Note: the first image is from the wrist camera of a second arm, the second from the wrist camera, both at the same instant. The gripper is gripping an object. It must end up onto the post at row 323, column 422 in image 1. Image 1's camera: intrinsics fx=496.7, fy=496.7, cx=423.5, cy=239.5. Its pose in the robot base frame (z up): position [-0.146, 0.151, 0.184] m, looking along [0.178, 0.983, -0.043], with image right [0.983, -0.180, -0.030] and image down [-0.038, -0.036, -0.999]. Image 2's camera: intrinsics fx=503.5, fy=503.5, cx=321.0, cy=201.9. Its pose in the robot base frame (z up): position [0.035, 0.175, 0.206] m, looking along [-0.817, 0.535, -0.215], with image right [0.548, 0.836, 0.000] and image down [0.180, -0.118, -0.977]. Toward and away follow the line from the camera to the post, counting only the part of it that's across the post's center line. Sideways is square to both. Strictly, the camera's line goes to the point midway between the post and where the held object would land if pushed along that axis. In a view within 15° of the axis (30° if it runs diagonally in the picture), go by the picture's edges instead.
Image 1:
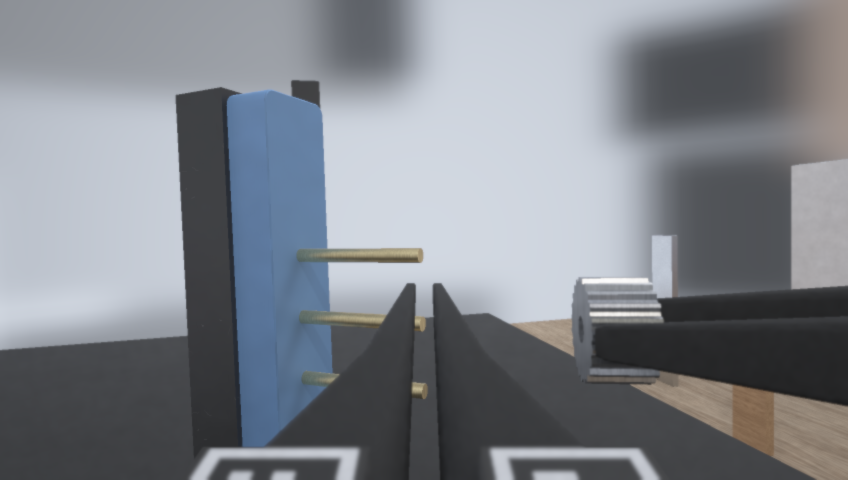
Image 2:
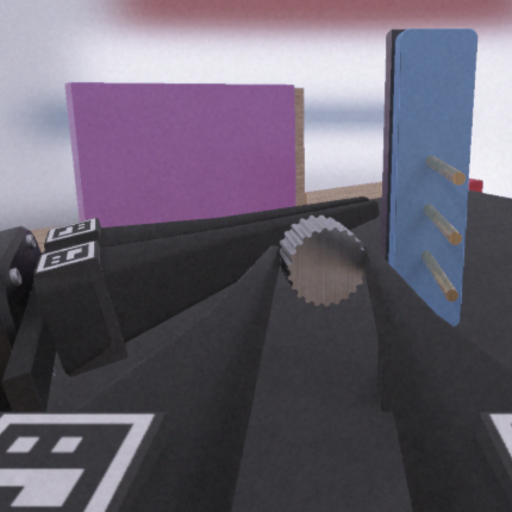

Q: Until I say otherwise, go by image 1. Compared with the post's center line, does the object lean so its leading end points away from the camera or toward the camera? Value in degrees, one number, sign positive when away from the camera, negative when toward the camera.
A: -16
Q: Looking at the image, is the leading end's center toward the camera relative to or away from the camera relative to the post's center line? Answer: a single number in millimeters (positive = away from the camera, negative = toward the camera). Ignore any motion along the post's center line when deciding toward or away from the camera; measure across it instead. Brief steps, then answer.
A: Image 1: leading end at x=580, y=329, post at x=422, y=323
Image 2: leading end at x=315, y=252, post at x=455, y=238
Let g be the gap along the axis, d the offset away from image 1's camera, and s the offset downward in image 1
s ≈ -1.1 mm
In image 1 it looks 36.2 mm out along the axis: 0.92 g + 0.39 d = 36.2
In image 2 it looks -24.6 mm out along the axis: 0.38 g + 0.77 d + 0.52 s = -24.6
Solving: g = 66.5 mm, d = -64.0 mm
Answer: -64.0
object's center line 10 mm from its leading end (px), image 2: x=324, y=262
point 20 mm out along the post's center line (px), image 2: x=468, y=252
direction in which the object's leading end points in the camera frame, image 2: [-0.28, -0.22, 0.93]
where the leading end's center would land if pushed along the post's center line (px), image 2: x=316, y=205
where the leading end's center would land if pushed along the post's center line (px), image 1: x=334, y=315
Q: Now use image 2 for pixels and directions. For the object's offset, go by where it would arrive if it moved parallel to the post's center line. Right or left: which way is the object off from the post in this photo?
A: It's off to the left.
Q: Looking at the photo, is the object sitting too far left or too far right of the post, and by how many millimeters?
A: Too far left, 48.1 mm
